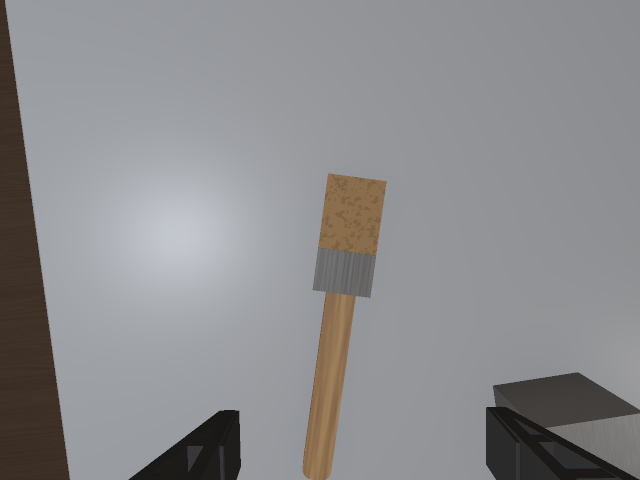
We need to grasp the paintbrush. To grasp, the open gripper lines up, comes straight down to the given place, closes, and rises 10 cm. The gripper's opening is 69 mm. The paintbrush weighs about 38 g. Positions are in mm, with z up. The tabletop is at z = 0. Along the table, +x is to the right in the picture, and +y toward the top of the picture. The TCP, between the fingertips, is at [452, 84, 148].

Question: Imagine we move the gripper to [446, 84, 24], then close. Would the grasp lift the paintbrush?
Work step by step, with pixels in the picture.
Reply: Open fingertips: [272, 324] and [391, 322]
Their height above the table: 24 mm
Way in: clear.
Between the pads: nothing. They close 12 mm short of it.
Answer: No.

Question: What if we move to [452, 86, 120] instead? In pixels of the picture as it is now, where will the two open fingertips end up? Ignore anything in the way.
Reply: [256, 389] and [454, 387]

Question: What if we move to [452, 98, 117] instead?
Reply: [257, 351] and [451, 348]

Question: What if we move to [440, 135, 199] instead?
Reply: [88, 290] and [539, 283]

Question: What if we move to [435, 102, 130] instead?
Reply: [199, 354] and [412, 351]

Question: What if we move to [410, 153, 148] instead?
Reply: [82, 193] and [334, 189]

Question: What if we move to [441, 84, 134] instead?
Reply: [214, 414] and [432, 411]

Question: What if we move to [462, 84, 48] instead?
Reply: [298, 336] and [430, 334]
